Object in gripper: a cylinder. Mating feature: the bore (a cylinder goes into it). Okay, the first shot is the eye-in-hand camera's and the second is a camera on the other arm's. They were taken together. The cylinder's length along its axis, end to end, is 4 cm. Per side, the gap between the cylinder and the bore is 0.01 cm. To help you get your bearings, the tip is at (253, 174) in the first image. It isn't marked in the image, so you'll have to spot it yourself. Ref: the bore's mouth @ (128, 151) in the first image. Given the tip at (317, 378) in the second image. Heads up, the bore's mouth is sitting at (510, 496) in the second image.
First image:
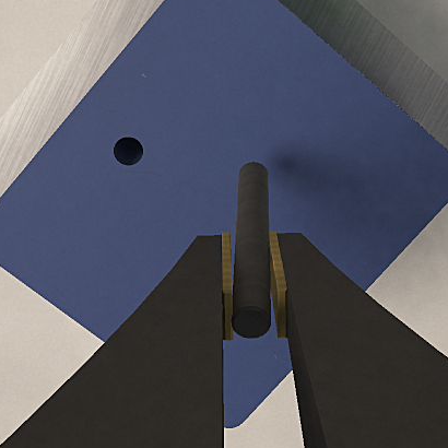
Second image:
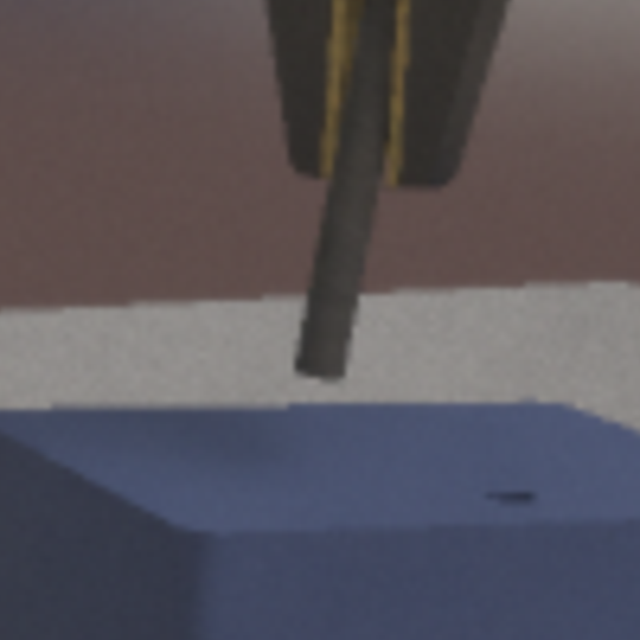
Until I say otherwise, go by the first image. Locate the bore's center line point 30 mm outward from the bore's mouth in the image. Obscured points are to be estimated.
(104, 205)
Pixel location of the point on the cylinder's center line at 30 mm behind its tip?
(251, 278)
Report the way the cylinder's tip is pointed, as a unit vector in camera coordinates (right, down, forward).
[-0.02, -0.41, 0.91]
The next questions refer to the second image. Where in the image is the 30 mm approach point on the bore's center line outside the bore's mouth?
(534, 167)
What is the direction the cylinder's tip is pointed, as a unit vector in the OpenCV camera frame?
[-0.18, 0.98, -0.08]
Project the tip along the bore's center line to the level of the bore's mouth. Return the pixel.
(311, 464)
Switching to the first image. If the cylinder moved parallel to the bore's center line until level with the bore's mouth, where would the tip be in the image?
(251, 161)
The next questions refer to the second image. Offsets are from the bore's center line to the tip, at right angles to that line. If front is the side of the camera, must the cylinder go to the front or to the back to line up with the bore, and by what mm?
To the front, 10.1 mm.
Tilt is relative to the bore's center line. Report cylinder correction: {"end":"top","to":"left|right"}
{"end":"top","to":"left"}
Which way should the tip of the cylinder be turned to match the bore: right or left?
Right
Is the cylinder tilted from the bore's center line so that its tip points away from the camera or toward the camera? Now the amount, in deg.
toward, 8.9°
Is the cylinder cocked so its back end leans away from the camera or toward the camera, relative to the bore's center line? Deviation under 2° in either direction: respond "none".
away
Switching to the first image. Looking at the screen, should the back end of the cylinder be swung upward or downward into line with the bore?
upward
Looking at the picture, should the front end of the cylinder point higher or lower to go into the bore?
lower
